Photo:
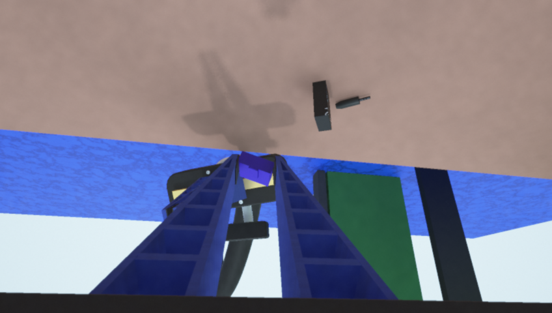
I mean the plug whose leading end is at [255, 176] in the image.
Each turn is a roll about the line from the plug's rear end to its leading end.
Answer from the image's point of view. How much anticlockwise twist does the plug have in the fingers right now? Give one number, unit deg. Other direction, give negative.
-19

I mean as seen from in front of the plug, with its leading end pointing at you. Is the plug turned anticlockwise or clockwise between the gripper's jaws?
anticlockwise

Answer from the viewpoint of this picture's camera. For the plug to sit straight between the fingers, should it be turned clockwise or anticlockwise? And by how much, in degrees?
anticlockwise, 19°
